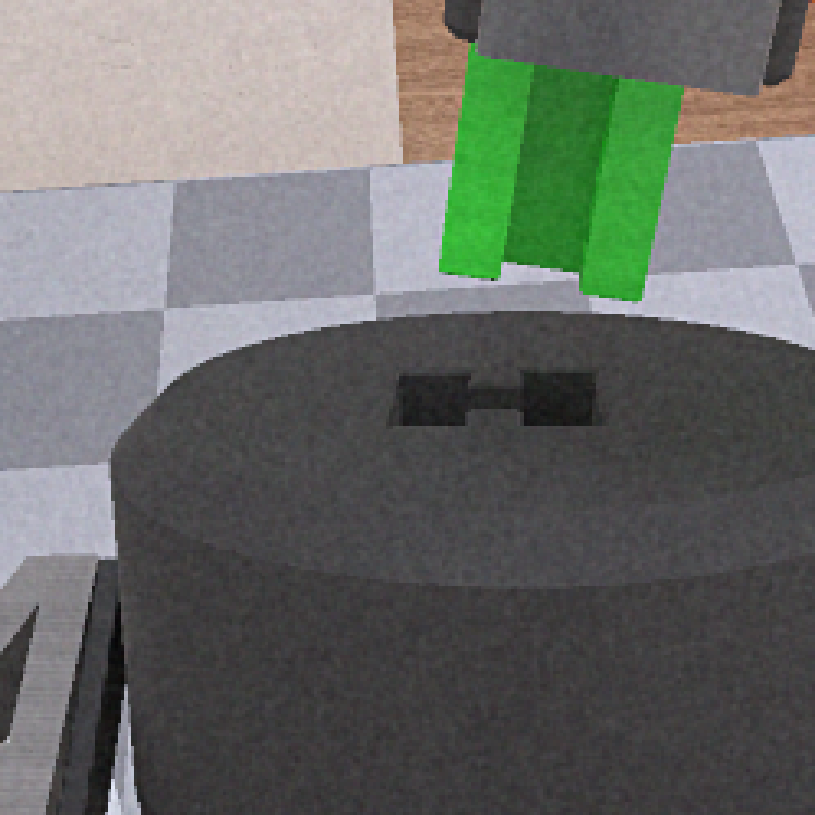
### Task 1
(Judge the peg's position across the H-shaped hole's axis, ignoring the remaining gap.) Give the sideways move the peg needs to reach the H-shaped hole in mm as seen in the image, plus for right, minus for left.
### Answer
-2.4 mm

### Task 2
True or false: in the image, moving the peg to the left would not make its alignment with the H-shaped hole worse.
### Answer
True

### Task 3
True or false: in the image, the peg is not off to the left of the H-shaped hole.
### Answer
True

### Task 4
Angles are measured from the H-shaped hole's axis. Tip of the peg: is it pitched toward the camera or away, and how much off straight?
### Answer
Away, 8°

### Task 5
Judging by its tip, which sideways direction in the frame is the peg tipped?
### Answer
Left

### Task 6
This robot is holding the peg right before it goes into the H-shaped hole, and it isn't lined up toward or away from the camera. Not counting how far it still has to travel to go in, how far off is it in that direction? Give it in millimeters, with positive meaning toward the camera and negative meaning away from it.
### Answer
+1.9 mm

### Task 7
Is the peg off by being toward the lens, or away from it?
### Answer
Toward the lens, 1.9 mm.
